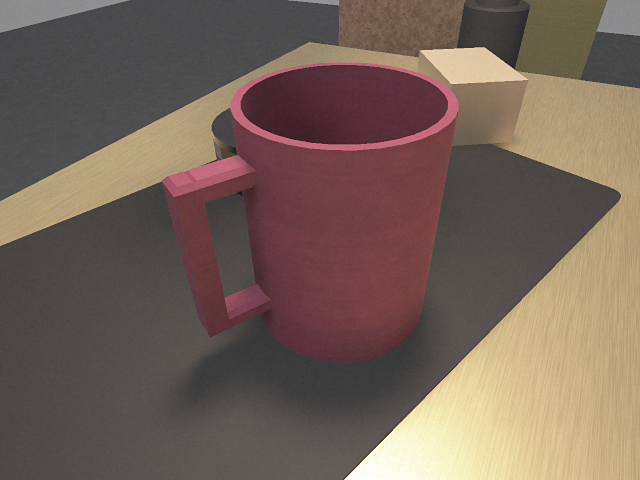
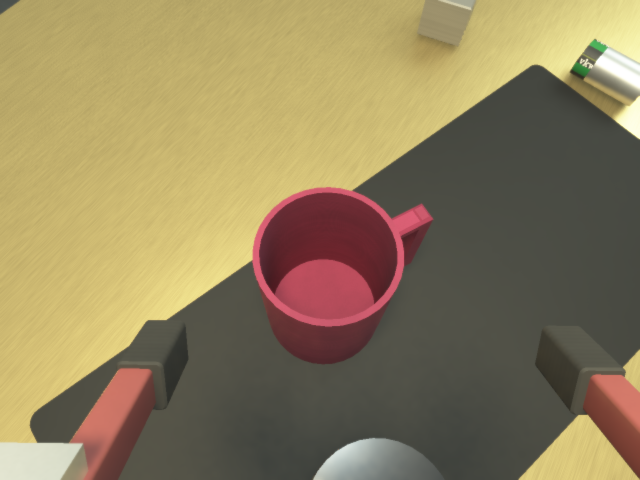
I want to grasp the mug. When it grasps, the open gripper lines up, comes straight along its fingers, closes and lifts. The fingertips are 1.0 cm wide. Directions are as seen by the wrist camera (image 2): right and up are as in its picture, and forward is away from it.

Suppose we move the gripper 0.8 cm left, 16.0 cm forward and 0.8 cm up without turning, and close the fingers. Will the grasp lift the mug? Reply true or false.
true

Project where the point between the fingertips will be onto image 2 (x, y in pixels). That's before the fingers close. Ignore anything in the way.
(325, 271)

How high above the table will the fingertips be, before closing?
6.4 cm

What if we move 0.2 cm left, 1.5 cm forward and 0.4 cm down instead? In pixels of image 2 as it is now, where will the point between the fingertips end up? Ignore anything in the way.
(351, 346)

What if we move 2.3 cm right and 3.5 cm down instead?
(453, 479)
